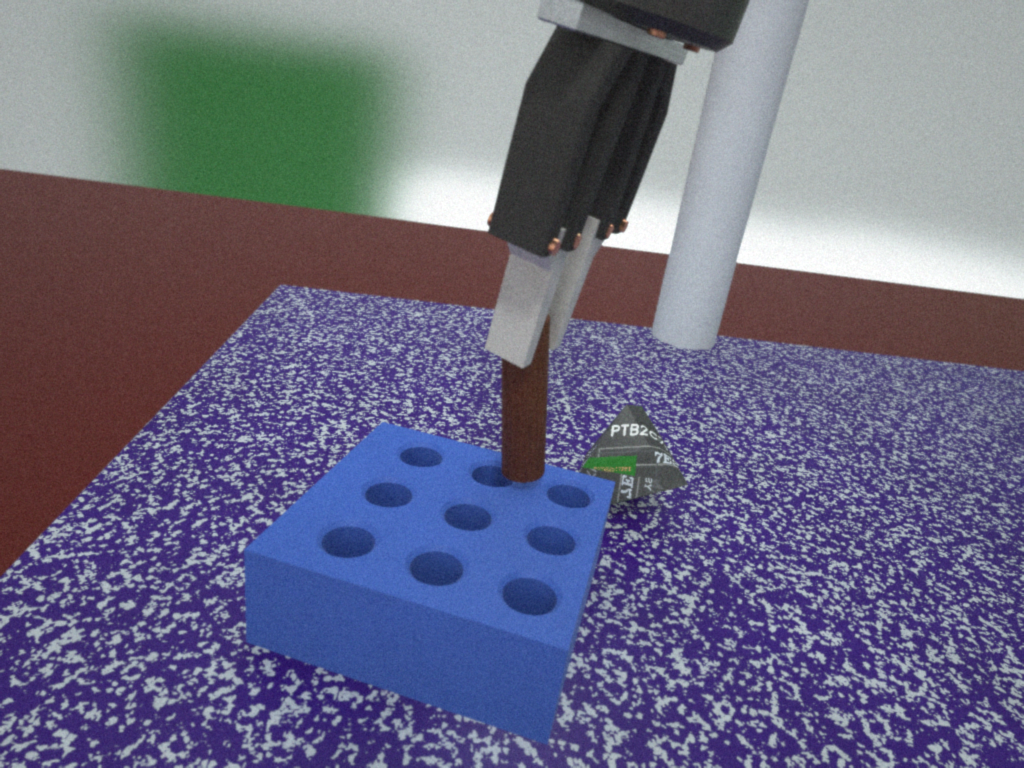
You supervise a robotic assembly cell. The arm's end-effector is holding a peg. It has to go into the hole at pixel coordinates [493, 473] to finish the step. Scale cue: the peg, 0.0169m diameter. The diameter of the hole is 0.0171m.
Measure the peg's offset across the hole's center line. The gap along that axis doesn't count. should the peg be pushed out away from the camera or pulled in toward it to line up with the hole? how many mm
pushed out away from the camera, 5.4 mm
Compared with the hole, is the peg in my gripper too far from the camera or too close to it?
It's too close to the camera.
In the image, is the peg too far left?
No
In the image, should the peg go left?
Yes
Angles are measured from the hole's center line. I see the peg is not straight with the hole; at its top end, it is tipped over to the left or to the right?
It is tipped to the left.
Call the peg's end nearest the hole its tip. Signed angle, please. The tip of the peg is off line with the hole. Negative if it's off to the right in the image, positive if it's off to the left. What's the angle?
-7°
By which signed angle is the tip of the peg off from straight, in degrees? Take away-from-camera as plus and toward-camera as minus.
+4°
